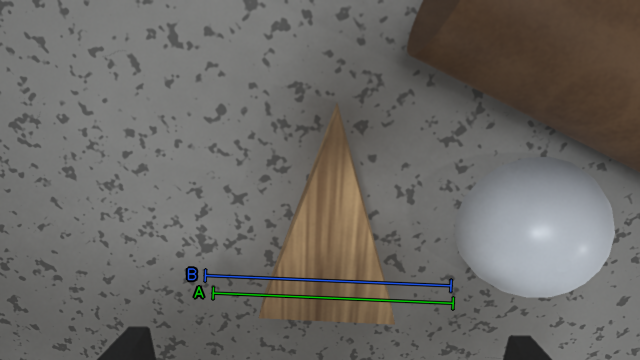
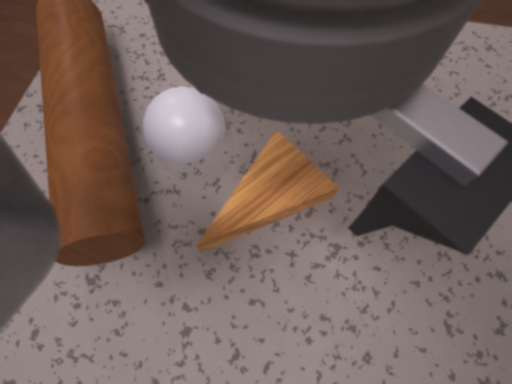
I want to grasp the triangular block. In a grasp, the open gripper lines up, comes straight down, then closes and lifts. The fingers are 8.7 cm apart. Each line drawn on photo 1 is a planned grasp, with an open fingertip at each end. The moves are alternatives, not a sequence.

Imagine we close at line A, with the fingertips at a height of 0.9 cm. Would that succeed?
Yes.

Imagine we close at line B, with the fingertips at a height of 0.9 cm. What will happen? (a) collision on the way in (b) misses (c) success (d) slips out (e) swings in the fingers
c
